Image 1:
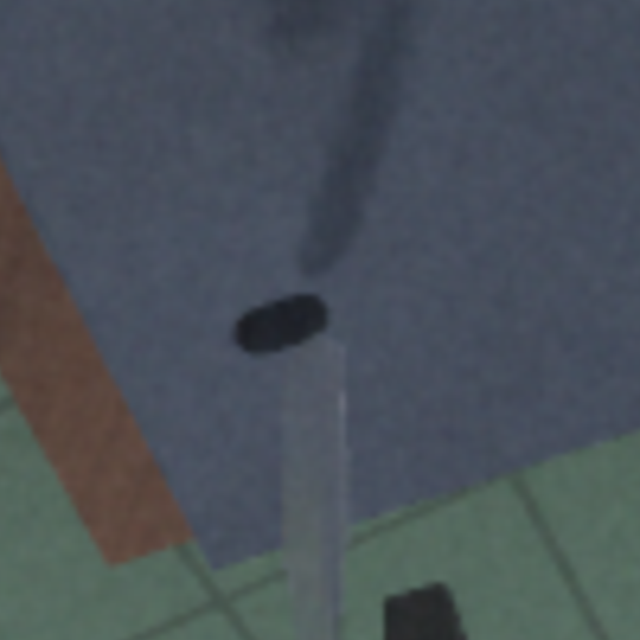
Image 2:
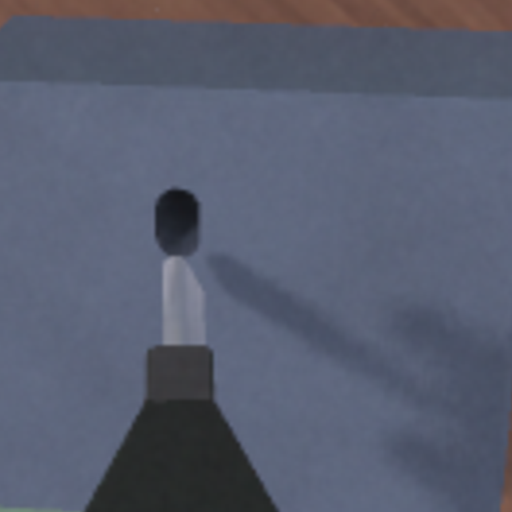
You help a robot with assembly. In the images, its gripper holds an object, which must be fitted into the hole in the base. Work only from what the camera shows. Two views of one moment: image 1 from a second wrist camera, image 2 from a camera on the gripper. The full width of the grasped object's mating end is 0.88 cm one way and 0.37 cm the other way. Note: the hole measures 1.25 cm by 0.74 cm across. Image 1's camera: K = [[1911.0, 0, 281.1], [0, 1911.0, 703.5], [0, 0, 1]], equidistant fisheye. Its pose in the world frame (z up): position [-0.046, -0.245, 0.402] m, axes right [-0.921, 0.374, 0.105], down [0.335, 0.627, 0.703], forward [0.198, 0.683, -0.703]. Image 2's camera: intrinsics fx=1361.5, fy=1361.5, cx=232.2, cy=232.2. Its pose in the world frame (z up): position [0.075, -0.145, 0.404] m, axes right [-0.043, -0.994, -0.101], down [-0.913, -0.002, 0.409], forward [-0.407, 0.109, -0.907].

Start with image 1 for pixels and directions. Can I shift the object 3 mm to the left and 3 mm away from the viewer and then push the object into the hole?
No. Tilt the object's rear end 5° to the right and 7° away from the viewer, pivoting on its leading end. Turn it 28° clockwise, as seen from its rear end. Then make that move, and guide it straight in.

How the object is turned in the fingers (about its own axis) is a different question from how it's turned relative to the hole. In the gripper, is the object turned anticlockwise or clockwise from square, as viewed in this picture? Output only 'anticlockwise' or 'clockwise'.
anticlockwise

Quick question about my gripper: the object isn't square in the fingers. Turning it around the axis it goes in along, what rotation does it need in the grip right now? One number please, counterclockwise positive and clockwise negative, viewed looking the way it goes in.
-28°
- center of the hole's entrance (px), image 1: (281, 324)
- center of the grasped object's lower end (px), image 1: (311, 348)
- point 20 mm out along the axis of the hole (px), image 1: (299, 417)
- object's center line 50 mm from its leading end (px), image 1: (317, 585)
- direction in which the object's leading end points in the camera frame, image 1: [0.00, -0.62, 0.78]
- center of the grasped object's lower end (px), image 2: (183, 270)
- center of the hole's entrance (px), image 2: (178, 223)
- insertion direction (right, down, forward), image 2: [0.10, -0.41, 0.91]
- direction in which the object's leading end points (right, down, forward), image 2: [-0.04, -0.35, 0.93]
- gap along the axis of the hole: 10 mm
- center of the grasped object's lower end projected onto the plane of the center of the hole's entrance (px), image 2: (191, 243)
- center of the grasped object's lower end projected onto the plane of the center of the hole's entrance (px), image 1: (301, 302)

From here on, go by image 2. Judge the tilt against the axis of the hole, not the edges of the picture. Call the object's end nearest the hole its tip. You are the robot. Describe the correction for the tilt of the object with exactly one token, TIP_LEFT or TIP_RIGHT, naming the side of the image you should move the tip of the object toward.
TIP_RIGHT

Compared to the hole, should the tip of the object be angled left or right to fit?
Right.
